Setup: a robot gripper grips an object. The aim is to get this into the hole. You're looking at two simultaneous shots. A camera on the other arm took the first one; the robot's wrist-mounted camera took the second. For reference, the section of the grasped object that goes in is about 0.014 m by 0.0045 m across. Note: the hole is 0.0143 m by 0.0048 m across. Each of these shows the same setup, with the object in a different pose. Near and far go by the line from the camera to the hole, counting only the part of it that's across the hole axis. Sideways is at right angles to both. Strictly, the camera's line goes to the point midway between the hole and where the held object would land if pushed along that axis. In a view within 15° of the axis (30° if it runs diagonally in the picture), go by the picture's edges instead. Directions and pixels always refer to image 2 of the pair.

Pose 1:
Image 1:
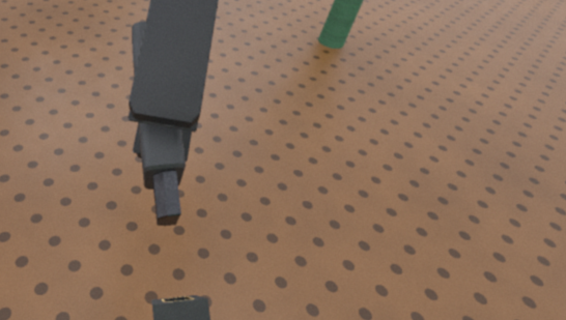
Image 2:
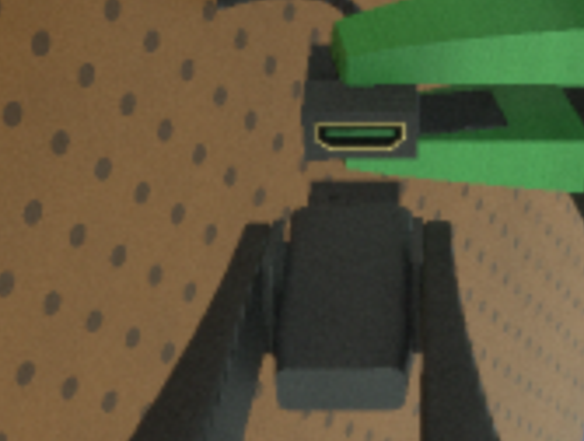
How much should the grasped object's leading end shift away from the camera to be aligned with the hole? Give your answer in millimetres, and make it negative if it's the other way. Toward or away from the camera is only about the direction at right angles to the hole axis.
0

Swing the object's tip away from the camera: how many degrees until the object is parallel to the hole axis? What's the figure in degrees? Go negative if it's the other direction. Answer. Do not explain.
0
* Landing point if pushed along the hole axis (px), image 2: (359, 136)
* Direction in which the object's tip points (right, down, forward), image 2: [0.00, -0.61, 0.79]

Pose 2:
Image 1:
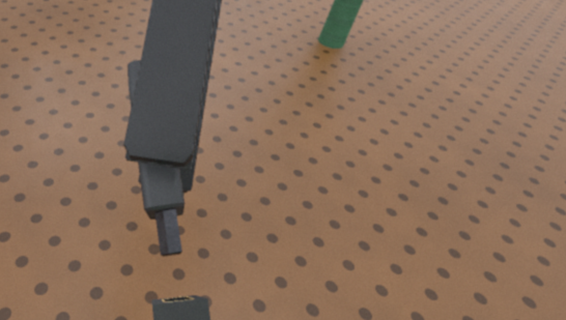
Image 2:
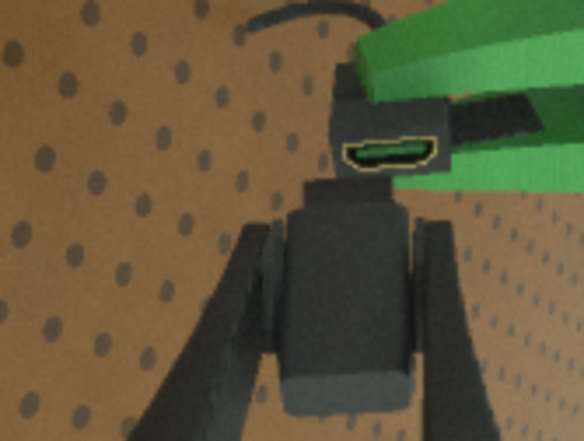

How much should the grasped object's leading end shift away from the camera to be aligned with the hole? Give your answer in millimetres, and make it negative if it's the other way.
-1

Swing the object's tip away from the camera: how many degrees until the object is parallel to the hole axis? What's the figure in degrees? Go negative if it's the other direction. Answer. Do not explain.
2
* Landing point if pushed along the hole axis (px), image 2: (351, 155)
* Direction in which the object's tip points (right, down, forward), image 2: [-0.04, -0.64, 0.77]

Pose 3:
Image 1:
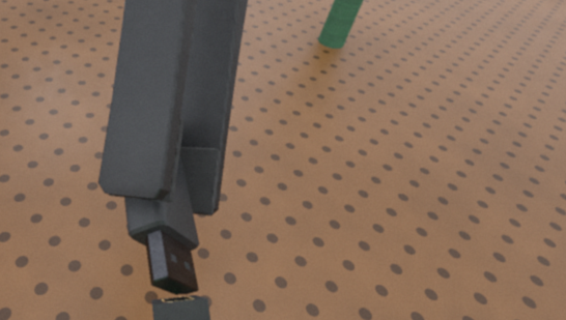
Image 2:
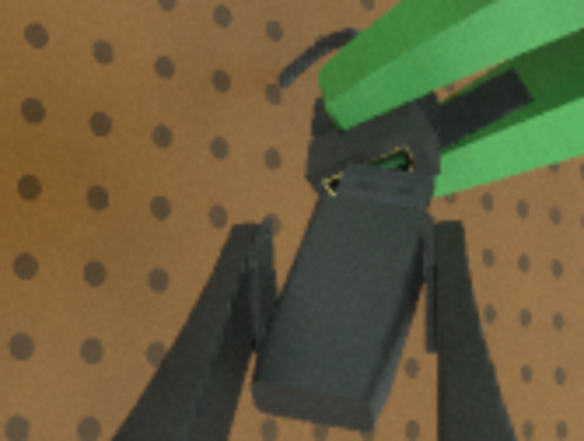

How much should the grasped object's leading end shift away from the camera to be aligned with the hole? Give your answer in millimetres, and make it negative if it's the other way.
1

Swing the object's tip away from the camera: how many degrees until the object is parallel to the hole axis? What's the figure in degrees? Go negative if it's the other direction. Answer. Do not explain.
11
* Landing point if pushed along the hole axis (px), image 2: (392, 169)
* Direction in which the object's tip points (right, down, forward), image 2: [0.23, -0.72, 0.66]

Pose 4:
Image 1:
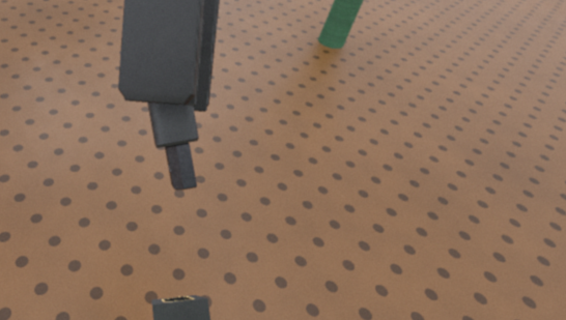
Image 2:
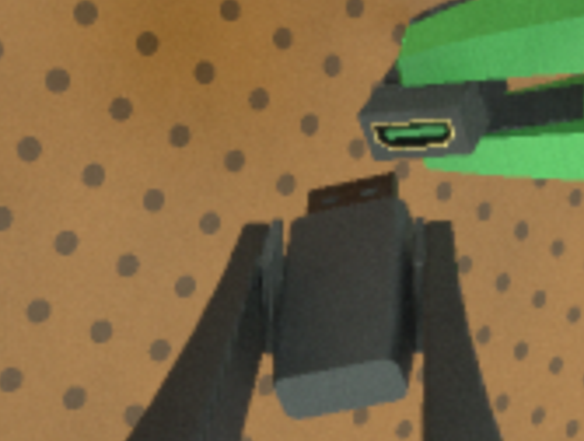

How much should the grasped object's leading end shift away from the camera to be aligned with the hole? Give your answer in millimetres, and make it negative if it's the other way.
3

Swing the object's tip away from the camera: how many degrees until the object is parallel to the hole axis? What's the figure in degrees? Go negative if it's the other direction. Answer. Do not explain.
-10
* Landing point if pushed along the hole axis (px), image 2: (404, 115)
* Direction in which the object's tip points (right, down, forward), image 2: [0.00, -0.61, 0.79]

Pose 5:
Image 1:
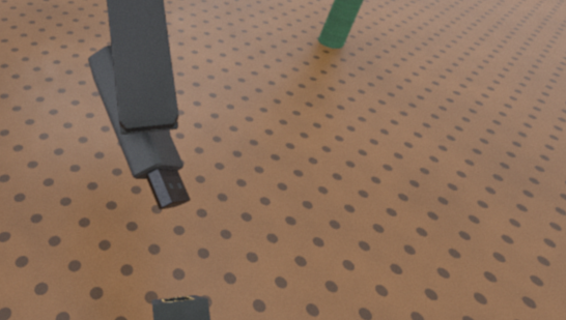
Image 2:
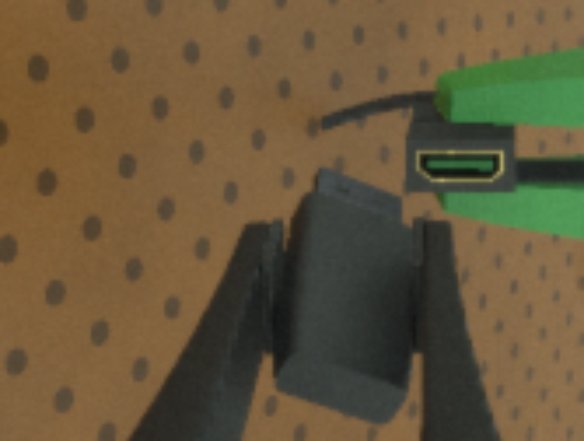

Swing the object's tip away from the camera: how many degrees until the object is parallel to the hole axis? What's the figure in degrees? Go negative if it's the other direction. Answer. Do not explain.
16
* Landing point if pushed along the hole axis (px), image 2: (369, 148)
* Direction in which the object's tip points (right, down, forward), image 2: [0.00, -0.61, 0.79]

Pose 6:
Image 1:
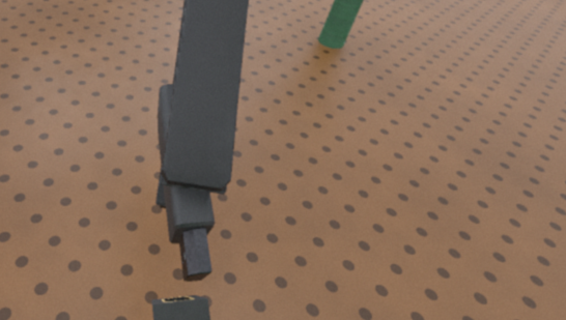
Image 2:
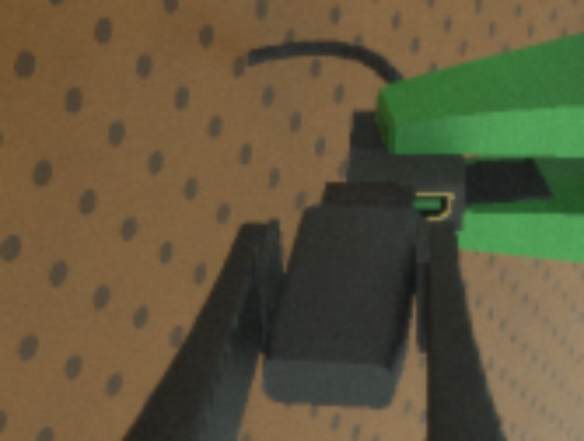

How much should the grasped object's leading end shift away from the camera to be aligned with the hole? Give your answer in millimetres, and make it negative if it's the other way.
5

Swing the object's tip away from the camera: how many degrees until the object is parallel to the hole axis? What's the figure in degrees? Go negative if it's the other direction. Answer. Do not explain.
0
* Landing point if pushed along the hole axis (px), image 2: (372, 181)
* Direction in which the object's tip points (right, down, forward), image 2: [0.10, -0.58, 0.81]
